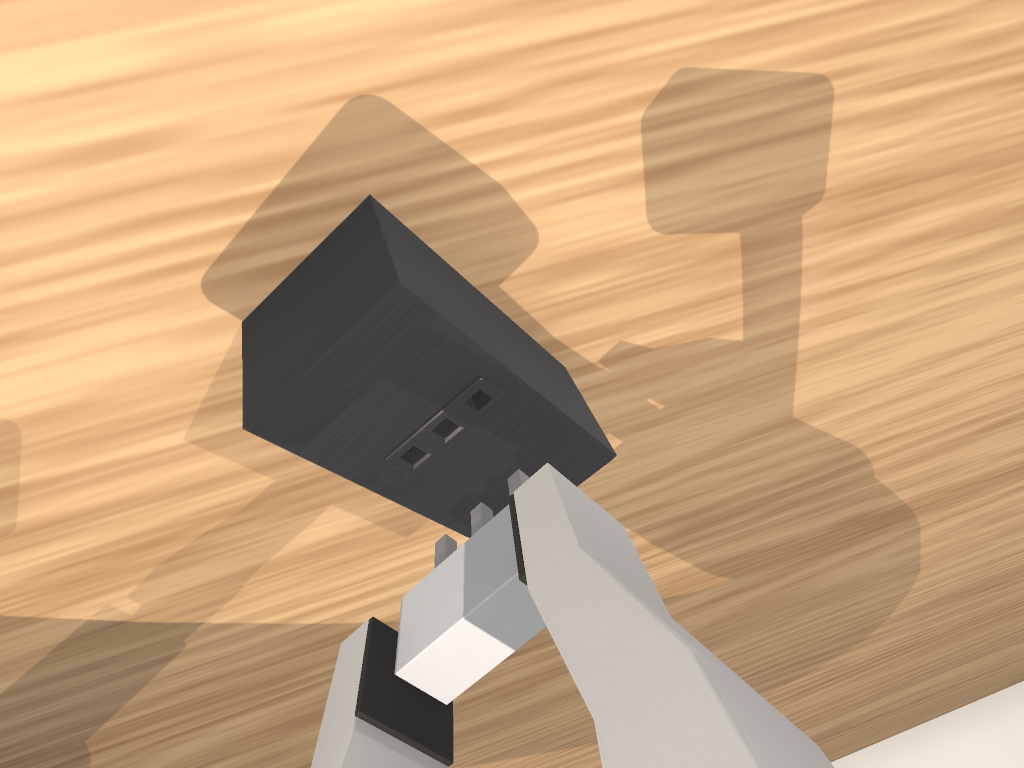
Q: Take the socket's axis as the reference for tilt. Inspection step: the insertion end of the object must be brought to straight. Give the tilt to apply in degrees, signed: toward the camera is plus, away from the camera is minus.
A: 18°
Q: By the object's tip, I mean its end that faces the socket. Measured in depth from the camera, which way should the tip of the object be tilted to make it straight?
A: Toward the camera
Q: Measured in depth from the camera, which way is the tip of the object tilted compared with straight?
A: Away from the camera
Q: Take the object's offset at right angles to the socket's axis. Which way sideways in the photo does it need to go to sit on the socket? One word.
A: left
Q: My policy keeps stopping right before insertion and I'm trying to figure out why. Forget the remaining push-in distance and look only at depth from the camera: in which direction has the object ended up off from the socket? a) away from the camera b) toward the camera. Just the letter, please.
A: b
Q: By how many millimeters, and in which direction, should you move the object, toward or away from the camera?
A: 2.5 mm away from the camera
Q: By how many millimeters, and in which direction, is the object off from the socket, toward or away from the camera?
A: 2.5 mm toward the camera
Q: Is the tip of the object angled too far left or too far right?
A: Too far right
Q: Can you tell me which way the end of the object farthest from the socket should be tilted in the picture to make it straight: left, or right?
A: Right
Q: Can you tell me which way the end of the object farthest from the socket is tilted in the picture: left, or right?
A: Left
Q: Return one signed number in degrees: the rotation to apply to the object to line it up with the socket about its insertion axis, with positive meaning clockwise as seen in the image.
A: 3
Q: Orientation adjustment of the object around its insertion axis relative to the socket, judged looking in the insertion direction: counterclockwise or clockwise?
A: clockwise
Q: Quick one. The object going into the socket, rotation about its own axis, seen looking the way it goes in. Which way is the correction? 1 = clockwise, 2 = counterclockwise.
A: 1
